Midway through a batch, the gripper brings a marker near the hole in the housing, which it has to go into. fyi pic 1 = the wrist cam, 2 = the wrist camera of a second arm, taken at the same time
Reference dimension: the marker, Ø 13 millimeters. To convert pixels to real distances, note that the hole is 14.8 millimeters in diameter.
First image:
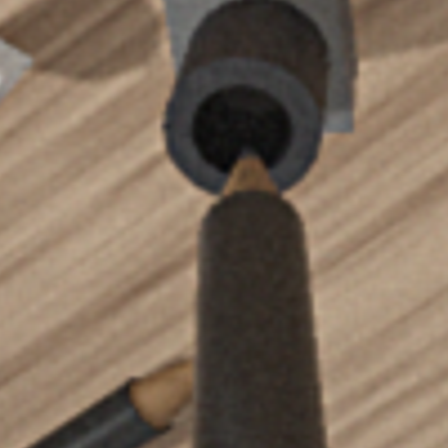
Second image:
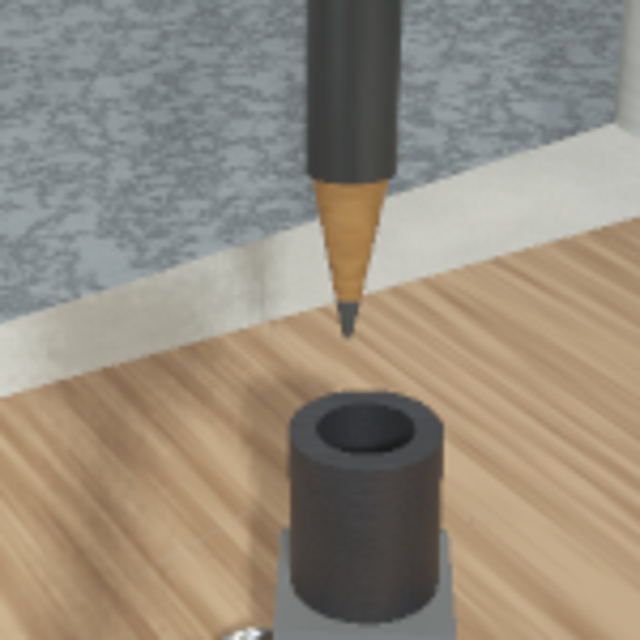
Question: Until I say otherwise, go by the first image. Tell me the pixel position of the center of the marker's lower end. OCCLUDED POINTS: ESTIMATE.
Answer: [249, 151]

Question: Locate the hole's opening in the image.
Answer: [241, 131]

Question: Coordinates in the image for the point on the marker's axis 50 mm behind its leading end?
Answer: [255, 341]

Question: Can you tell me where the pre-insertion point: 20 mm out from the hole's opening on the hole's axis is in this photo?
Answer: [227, 191]

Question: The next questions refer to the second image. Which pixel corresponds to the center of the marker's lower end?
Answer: [347, 337]

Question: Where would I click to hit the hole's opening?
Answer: [366, 428]

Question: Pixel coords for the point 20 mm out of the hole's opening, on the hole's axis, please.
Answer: [367, 308]

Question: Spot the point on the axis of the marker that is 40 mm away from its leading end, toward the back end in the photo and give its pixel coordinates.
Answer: [352, 64]

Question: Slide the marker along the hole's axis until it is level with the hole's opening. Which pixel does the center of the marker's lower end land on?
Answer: [347, 418]

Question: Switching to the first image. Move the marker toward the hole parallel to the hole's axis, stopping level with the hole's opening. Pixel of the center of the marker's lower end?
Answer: [257, 112]

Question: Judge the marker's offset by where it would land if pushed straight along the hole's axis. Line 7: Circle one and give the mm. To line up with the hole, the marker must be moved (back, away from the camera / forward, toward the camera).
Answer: Back, away from the camera, 4 mm

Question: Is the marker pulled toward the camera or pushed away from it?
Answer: pulled

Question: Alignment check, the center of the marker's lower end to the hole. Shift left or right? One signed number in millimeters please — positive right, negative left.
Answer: -2

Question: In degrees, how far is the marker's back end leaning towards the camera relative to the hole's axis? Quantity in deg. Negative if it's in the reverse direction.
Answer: 1.2
